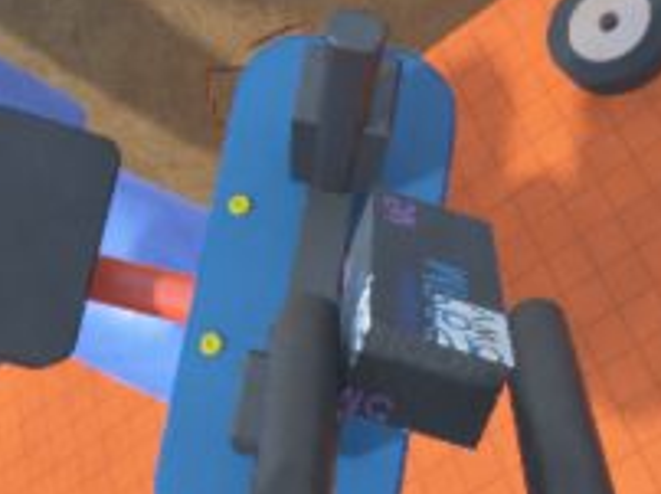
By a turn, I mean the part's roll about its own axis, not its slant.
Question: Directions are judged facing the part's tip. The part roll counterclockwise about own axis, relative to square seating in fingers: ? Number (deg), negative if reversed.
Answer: 18

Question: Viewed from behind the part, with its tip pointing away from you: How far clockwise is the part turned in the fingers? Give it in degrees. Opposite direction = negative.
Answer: 18

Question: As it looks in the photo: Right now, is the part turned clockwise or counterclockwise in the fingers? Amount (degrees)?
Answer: Clockwise, 18°
